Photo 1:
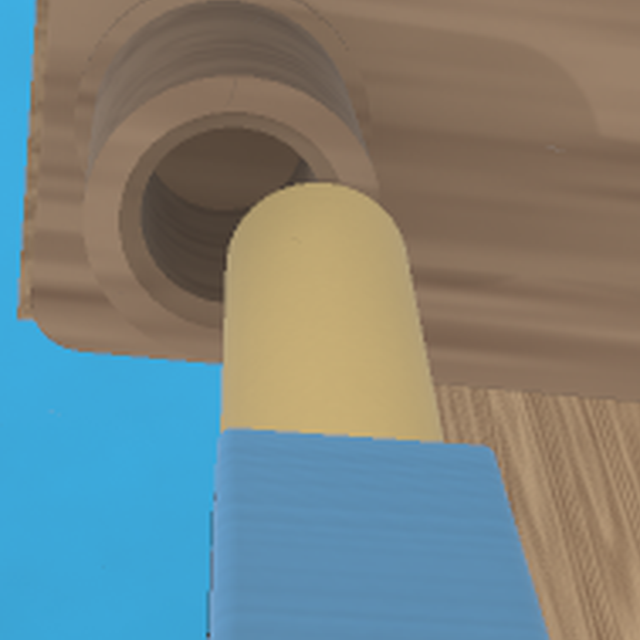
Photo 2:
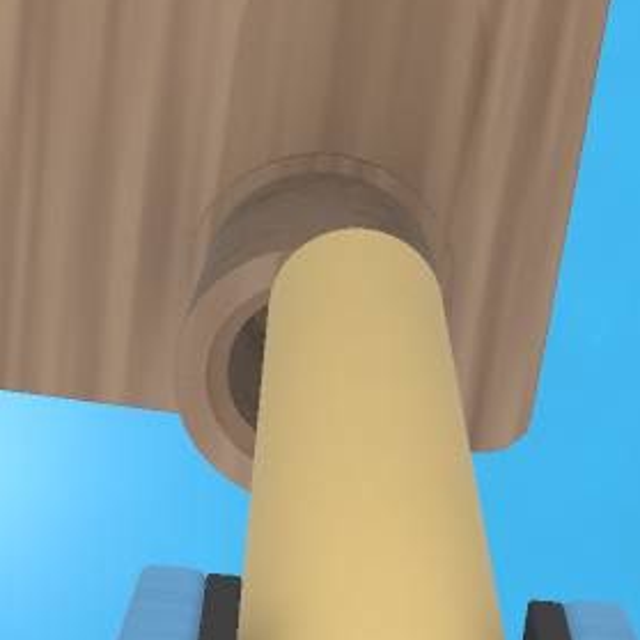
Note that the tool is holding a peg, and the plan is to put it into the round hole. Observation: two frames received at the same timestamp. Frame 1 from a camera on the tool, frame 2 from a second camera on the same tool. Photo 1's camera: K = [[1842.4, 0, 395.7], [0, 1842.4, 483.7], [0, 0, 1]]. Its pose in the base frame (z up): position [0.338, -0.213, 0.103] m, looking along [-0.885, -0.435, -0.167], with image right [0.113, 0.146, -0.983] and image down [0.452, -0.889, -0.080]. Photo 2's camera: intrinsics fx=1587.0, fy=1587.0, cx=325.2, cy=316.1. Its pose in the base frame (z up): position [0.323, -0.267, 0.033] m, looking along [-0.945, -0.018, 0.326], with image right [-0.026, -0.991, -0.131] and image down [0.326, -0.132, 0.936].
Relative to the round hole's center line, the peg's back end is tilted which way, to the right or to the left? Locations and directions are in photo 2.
right
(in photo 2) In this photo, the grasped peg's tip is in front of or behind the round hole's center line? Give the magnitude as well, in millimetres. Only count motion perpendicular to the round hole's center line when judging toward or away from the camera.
in front, 8.0 mm
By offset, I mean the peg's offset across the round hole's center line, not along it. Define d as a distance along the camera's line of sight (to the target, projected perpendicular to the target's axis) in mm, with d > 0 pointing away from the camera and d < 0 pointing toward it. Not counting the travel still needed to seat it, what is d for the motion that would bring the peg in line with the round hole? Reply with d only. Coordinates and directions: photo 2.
8.0
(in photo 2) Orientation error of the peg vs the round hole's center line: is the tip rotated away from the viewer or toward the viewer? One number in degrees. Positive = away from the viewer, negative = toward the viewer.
-3
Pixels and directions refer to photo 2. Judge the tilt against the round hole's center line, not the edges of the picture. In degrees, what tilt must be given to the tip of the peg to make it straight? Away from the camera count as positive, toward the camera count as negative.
+3°
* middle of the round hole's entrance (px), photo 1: [234, 224]
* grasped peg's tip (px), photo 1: [317, 269]
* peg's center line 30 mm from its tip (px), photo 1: [328, 408]
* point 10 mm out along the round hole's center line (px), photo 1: [238, 261]
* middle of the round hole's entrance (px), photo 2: [311, 381]
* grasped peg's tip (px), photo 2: [355, 311]
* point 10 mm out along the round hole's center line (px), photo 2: [307, 419]
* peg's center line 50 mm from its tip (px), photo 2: [367, 573]
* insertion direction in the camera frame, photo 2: [0.03, -0.33, 0.95]
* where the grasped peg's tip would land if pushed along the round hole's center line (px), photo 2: [355, 309]
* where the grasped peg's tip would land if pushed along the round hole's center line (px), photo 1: [316, 267]
